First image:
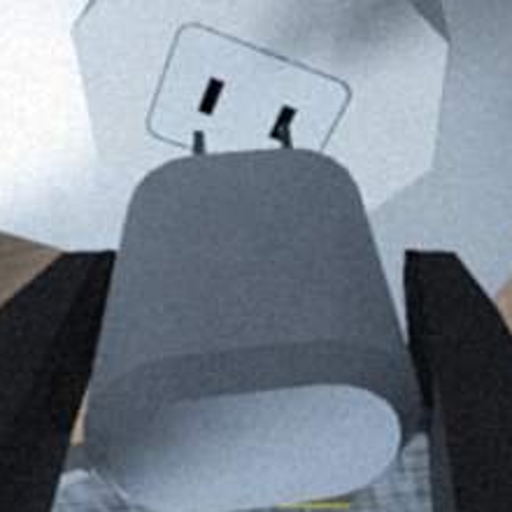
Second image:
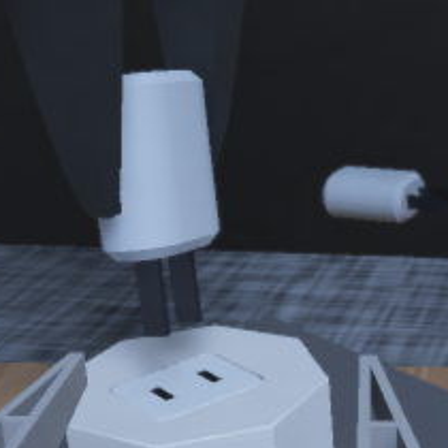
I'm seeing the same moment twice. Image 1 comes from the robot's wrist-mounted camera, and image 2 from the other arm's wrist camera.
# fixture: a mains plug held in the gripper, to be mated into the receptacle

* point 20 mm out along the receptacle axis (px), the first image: [232, 184]
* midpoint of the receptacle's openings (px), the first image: [247, 110]
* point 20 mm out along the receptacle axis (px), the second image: [176, 302]
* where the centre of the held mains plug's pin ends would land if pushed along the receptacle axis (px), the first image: [252, 99]
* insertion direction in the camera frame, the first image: [0.00, -0.62, 0.78]
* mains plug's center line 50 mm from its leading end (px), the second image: [145, 106]
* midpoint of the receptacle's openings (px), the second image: [186, 384]
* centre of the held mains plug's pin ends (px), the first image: [243, 144]
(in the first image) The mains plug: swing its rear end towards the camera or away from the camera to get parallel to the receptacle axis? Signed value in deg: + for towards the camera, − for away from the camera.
-9
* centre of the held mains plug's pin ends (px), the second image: [174, 329]
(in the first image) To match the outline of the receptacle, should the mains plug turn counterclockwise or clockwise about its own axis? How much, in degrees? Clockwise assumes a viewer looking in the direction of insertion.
clockwise, 25°
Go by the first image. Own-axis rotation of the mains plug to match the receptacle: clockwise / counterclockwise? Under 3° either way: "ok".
clockwise
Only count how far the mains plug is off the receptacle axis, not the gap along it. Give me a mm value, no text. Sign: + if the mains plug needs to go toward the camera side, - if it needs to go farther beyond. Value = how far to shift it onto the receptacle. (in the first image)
-2.4
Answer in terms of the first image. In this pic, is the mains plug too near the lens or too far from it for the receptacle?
Too near
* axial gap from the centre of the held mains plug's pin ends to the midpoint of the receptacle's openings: 0.0129 m
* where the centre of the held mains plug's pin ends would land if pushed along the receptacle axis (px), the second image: [180, 381]
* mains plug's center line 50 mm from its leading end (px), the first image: [255, 392]
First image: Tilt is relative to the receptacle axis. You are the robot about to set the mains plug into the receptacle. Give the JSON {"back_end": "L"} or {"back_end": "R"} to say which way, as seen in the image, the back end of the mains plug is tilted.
{"back_end": "R"}
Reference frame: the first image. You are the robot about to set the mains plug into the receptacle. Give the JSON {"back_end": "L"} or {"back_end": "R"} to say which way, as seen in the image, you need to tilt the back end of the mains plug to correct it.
{"back_end": "L"}
